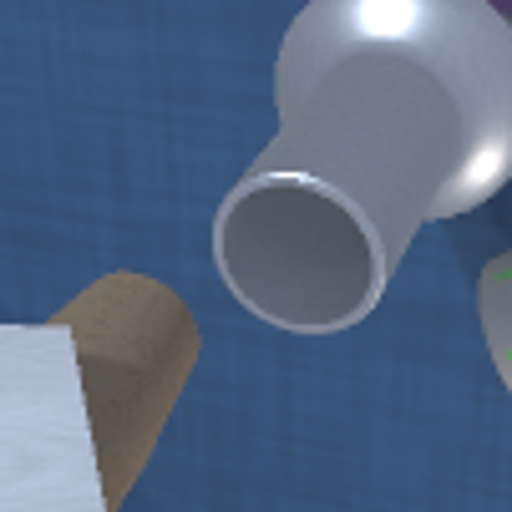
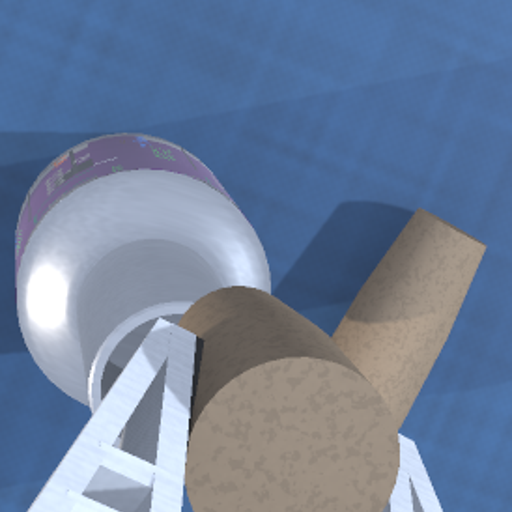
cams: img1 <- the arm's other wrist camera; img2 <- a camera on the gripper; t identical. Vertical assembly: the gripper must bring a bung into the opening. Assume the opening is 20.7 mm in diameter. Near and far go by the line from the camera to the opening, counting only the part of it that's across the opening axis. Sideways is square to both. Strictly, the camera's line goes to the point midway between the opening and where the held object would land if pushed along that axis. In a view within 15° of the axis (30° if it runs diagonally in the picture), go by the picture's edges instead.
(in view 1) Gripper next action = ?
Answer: Move the bung 10.5 mm right and 6.7 mm toward the camera. Then push it straight in.
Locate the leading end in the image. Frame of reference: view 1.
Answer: [139, 328]
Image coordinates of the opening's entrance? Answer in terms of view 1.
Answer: [296, 256]
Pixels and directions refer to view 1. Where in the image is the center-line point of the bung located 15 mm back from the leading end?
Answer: [85, 396]
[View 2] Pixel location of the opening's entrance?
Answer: [177, 387]
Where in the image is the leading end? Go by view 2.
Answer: [236, 348]
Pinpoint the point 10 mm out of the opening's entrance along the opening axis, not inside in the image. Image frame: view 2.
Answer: [185, 410]
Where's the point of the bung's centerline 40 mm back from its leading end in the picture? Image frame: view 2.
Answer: [293, 461]
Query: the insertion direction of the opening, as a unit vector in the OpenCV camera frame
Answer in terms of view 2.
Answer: [-0.26, -0.17, 0.95]
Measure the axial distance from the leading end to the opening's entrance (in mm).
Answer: 21.9 mm
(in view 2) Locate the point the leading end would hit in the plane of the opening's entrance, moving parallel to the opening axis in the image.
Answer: [213, 304]
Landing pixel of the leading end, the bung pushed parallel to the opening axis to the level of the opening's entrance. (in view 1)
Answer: [206, 243]
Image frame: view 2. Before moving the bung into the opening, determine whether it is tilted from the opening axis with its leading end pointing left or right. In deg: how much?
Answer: 0 degrees
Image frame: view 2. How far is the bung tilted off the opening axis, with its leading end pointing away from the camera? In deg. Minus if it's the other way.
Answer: 0
